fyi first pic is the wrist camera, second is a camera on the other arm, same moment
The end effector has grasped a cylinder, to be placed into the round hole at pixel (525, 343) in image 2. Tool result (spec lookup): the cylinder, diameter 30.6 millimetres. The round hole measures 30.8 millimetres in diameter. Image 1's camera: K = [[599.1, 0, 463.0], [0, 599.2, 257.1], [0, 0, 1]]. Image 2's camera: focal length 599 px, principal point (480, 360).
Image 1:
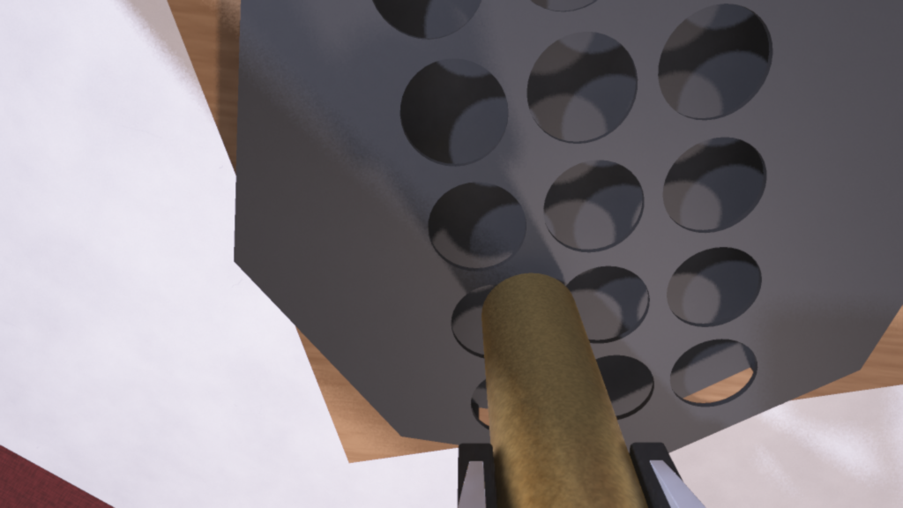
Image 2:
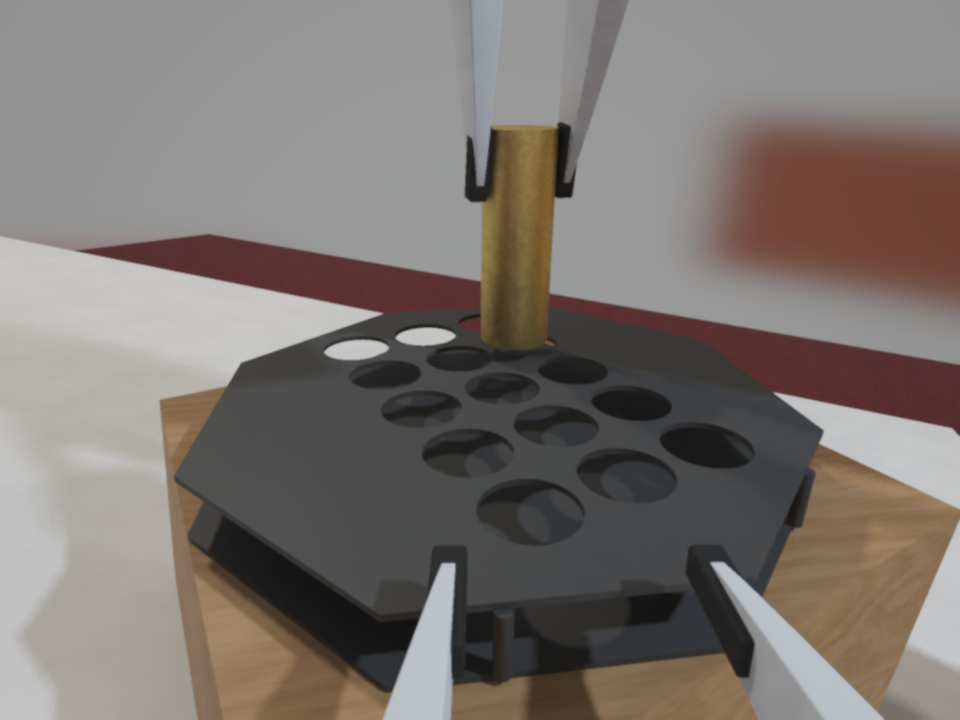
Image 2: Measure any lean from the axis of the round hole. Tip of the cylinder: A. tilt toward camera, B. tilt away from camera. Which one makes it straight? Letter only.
A
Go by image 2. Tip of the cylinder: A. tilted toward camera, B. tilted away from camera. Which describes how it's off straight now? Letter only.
B
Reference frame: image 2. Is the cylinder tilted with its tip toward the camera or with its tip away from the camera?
It's tilted 2° with its tip away from the camera.
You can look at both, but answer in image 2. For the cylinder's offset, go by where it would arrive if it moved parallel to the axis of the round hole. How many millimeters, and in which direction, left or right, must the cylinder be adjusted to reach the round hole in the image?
5.7 mm, right
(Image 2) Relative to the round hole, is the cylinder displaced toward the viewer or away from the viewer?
Toward the viewer
